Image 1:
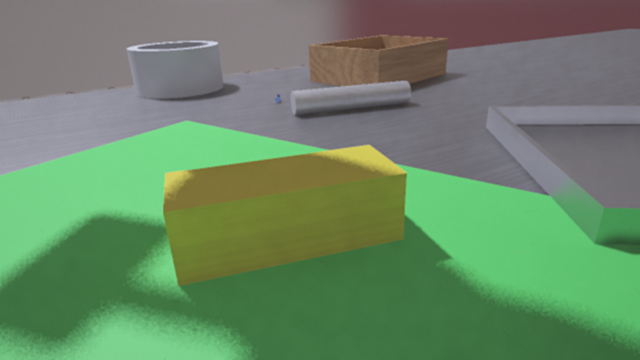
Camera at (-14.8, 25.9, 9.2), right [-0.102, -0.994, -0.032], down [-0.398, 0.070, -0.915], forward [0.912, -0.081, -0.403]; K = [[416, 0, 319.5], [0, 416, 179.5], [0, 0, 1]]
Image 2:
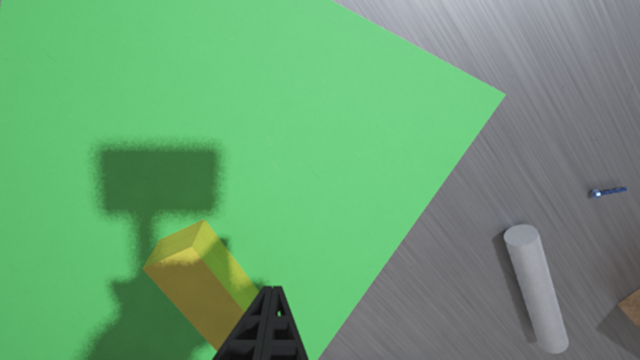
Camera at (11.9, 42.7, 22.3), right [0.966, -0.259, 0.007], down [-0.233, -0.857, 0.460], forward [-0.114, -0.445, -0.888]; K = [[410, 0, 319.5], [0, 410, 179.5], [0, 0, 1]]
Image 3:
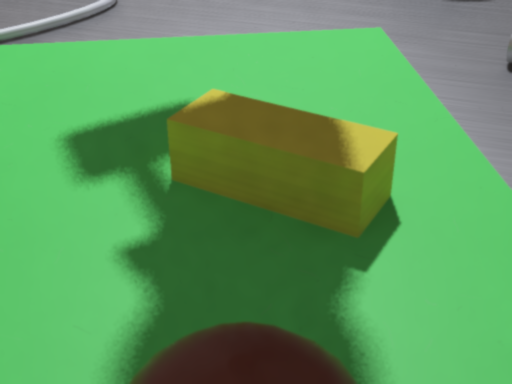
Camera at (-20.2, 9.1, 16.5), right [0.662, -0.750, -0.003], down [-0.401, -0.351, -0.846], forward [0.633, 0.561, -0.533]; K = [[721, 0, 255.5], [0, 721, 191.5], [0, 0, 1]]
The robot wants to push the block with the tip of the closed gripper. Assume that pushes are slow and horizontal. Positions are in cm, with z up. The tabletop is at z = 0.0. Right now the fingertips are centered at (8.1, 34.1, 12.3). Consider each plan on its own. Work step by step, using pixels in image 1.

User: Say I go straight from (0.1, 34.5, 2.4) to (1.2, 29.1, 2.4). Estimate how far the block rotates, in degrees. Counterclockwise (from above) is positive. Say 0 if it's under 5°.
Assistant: Center of mass: (285, 206)
Path: (59, 204) to (206, 182)
Looking along the push, its line passes 1.5 cm left of the center of mass.
Pushing on the left turns it clockwise.
Answer: -9

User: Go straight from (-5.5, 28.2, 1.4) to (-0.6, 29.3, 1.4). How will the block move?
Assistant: Center of mass: (285, 206)
Path: (209, 311) to (200, 225)
Looking along the push, its line passes 3.4 cm left of the center of mass.
Pushing on the left turns it clockwise.
Answer: It slides, and turns clockwise by about 25° (seen from above).

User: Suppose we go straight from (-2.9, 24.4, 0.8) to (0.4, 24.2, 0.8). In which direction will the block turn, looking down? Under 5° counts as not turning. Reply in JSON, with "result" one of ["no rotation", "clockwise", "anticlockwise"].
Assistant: Center of mass: (285, 206)
Path: (335, 263) to (328, 216)
Looking along the push, its line passes 1.7 cm right of the center of mass.
Pushing on the right turns it counterclockwise.
Answer: {"result": "anticlockwise"}

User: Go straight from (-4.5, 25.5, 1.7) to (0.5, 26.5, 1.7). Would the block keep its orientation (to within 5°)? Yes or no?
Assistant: Center of mass: (285, 206)
Path: (307, 273) to (272, 201)
Looking along the push, its line passes 0.5 cm left of the center of mass.
Pushing on the left turns it clockwise.
Answer: No
